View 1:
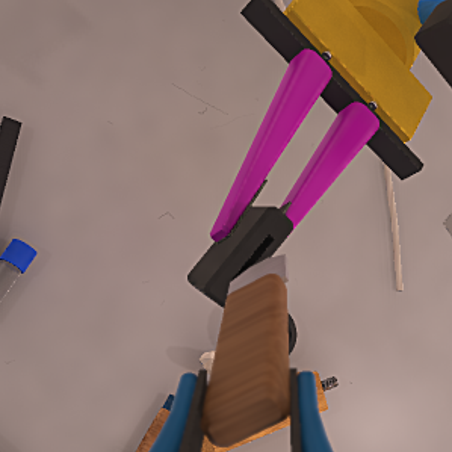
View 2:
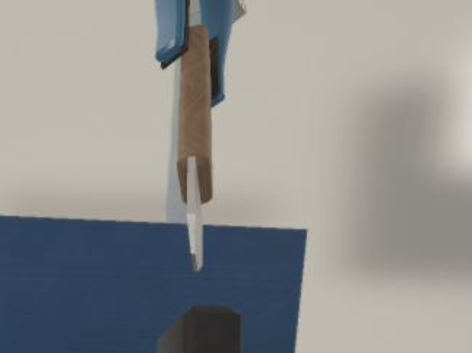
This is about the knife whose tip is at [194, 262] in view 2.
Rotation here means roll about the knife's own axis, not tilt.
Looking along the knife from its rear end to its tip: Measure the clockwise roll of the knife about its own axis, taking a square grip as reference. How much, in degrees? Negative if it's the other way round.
-28
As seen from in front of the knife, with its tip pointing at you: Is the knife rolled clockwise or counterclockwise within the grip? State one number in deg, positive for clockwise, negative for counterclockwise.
28
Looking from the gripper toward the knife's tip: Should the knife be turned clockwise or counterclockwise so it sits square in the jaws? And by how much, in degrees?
clockwise, 28°
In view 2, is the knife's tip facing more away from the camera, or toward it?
toward
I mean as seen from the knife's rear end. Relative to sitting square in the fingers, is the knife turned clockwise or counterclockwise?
counterclockwise
